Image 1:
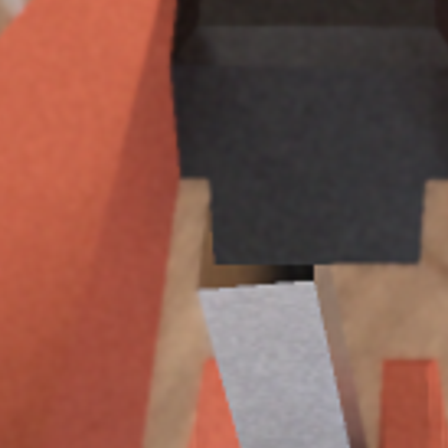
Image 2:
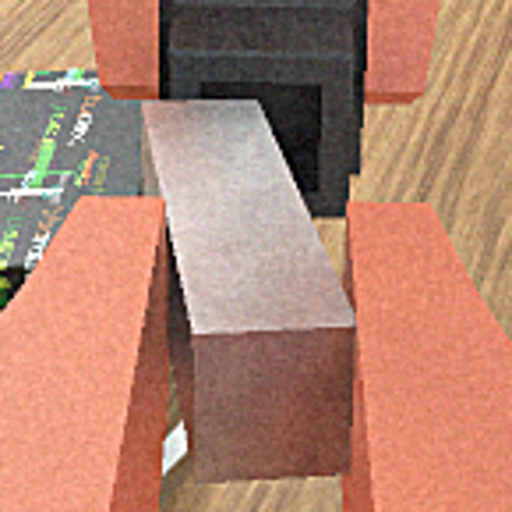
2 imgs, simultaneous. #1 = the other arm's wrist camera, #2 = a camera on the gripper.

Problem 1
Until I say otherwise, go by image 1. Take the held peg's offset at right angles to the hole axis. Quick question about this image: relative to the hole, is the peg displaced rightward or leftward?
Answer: It's displaced leftward.
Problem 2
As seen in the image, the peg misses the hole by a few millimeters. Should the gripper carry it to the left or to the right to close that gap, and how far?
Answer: To the right, 4.5 mm
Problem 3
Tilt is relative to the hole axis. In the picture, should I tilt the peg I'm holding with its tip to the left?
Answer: No
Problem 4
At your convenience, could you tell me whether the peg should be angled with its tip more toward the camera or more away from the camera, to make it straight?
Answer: Toward
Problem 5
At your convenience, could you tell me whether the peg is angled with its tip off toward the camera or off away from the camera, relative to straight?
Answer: Away
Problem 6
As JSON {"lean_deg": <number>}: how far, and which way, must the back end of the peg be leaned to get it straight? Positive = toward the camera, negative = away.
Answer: {"lean_deg": -7}
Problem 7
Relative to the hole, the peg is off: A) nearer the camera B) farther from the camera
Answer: A
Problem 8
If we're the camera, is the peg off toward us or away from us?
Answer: toward us
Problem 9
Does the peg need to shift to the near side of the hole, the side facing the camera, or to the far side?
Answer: far
